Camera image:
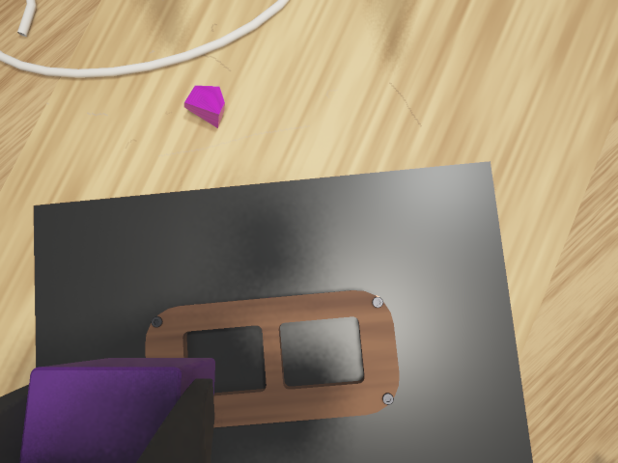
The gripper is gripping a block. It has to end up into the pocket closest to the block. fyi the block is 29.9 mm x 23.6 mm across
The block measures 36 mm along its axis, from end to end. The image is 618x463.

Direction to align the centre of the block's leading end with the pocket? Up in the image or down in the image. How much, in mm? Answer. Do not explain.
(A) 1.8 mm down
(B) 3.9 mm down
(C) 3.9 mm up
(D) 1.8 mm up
D
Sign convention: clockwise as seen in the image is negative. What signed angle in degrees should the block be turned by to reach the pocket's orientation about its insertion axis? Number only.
5
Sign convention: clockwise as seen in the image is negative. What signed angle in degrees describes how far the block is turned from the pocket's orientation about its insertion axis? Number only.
-5
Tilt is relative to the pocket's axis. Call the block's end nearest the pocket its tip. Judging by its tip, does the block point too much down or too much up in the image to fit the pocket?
down
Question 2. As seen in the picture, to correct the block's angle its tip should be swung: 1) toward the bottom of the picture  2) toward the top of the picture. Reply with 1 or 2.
2
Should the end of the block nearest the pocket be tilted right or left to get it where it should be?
right
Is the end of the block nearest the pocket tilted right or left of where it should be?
left
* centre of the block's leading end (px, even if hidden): (158, 403)
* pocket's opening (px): (224, 361)
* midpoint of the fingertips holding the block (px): (130, 397)
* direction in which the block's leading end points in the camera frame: [-0.01, 0.21, 0.98]
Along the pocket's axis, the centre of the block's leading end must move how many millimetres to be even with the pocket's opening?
Hard to tell when looking along the axis: probably 51 to 72 mm. A side view would settle it.
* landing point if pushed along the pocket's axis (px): (212, 365)
